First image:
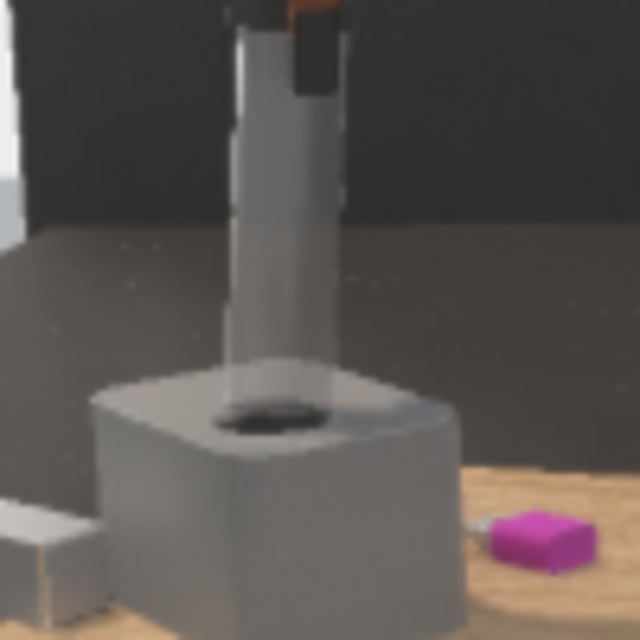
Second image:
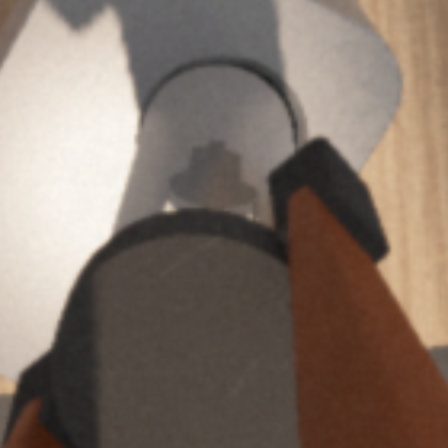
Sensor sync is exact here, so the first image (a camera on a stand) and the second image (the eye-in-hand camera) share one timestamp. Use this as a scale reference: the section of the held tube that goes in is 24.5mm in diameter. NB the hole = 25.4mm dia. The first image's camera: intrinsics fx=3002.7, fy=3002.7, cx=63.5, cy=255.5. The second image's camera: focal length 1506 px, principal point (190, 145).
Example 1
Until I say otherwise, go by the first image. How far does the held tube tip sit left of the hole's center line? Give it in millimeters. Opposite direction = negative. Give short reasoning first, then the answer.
Tip at (278, 408), hole at (273, 419)
Gap along the axis ≈ 2.3 mm
Pushed straight in, it lands at (279, 418)
Its miss has a component of 6.1 px right
Scale that way ≈ 4.37 px/mm
Offset = 6.1 / 4.37 = 1.4 mm
=> -1.4
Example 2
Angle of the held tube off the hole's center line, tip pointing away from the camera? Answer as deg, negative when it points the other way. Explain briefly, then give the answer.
If it were straight, the held tube would be seen about 76° from end-on
It's seen about 79° from end-on
Its back end leans 79 - 76 = 3° away from the camera, so its tip points toward the camera
=> -3
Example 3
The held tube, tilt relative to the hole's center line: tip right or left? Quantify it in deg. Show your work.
Tip at (278, 408)
50 mm back along its center line: (287, 192)
If it were straight, that would be at (265, 194)
The difference has a component of 21.7 px right
At about 4.43 px/mm, that's 21.7 / 4.43 = 4.9 mm
Its back end leans asin(4.9 / 50) = 6° that way, so its tip points left
=> Left, 6°
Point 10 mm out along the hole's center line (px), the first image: (270, 376)
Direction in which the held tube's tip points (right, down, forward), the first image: [-0.03, 0.99, 0.15]
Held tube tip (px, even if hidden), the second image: (217, 137)
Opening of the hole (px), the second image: (221, 139)
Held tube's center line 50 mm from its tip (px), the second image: (208, 232)
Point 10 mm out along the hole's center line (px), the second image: (226, 158)
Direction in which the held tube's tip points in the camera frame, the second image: [0.04, -0.25, 0.97]
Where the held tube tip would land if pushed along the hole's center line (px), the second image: (216, 133)
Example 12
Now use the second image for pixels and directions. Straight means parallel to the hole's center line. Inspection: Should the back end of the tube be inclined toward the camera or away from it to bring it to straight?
The back end should be inclined 4° away from the camera.
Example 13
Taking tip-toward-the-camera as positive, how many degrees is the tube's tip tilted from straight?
-4 degrees
